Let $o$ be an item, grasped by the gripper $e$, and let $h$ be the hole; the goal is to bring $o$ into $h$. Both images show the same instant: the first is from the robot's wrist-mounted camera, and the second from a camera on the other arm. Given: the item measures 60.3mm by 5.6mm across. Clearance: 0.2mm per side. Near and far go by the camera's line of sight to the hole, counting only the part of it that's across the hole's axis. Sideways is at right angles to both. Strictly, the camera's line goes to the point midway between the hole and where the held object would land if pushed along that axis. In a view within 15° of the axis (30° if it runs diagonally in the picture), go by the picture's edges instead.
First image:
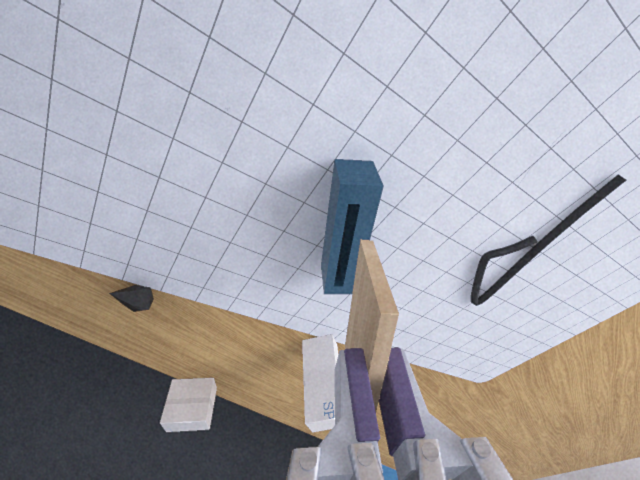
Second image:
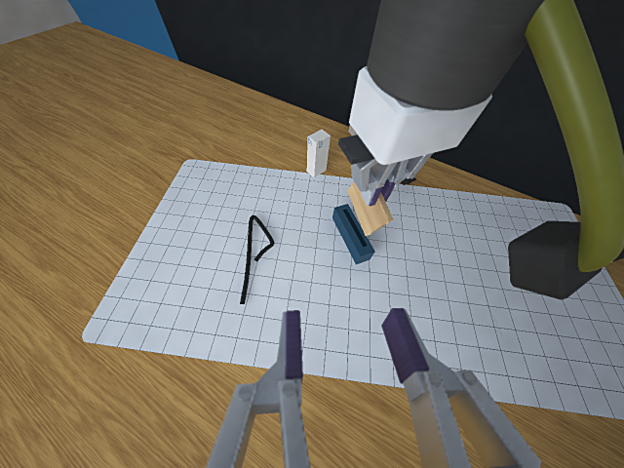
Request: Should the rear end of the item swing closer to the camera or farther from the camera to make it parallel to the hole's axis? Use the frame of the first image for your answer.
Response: farther
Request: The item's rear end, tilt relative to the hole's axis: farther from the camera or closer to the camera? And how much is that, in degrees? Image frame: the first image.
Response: closer, 16 deg
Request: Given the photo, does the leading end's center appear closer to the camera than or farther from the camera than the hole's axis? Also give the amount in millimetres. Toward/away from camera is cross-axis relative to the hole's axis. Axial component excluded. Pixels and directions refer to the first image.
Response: farther, 1.9 mm
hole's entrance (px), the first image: (345, 249)
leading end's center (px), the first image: (357, 296)
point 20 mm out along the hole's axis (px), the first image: (350, 276)
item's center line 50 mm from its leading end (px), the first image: (373, 384)
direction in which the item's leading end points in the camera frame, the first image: [-0.01, -0.43, 0.90]
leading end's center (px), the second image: (358, 212)
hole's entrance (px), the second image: (354, 226)
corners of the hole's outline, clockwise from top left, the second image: (342, 209), (346, 208), (367, 245), (363, 247)
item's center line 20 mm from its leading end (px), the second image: (365, 205)
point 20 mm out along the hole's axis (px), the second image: (357, 218)
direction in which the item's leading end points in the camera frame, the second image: [-0.22, 0.30, 0.93]
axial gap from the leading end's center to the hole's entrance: 31.5 mm
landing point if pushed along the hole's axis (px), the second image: (352, 226)
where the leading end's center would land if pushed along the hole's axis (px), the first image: (348, 251)
